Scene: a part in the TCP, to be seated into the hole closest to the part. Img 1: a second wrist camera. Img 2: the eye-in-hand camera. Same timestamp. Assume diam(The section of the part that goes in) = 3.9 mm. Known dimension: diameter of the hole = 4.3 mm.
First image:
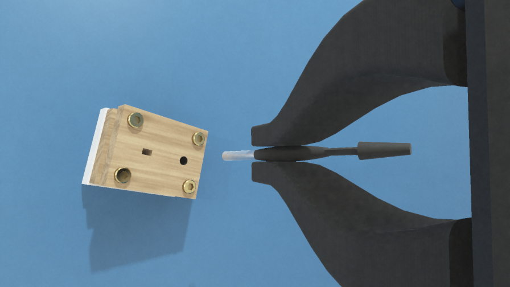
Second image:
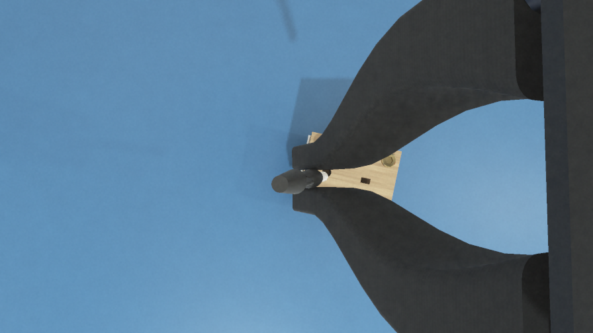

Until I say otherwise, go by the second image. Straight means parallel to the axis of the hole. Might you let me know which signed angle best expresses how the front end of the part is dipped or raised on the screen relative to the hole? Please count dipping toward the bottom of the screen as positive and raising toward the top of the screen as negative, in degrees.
-2°
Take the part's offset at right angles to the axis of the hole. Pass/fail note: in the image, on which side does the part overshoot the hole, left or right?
Left
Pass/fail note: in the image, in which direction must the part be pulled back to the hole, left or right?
Right
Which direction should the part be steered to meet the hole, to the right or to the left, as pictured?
It should be steered to the right.
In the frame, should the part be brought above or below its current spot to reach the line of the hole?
Above
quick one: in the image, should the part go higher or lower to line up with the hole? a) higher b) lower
a
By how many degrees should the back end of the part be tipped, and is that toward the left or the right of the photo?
12°, toward the right.
